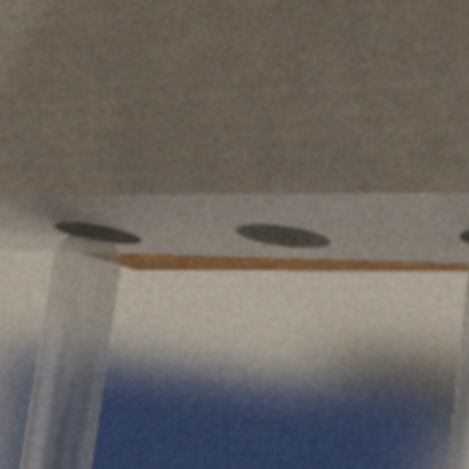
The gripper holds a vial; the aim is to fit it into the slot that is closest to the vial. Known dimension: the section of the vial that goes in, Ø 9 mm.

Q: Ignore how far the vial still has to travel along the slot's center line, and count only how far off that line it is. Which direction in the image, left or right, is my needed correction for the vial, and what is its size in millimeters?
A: Right, 1 mm
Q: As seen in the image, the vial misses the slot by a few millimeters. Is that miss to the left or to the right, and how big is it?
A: To the left, 1 mm
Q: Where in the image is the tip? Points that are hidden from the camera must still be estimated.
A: (91, 233)
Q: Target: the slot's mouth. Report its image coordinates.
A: (98, 233)
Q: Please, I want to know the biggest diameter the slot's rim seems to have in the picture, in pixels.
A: 89 px
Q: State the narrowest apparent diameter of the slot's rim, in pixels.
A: 16 px
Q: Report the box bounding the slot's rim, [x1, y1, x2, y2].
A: [54, 222, 141, 243]
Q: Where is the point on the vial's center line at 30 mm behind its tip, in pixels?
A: (58, 452)
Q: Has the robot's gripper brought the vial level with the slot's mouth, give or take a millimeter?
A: yes
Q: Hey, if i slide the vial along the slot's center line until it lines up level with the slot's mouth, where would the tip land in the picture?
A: (92, 232)
